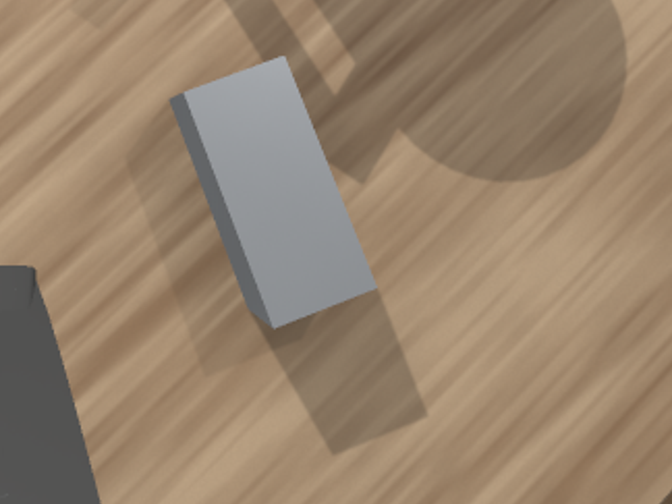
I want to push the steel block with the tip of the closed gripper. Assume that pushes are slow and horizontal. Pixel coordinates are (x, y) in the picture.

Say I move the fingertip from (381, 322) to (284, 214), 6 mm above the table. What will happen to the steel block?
It slides along with almost no turn.
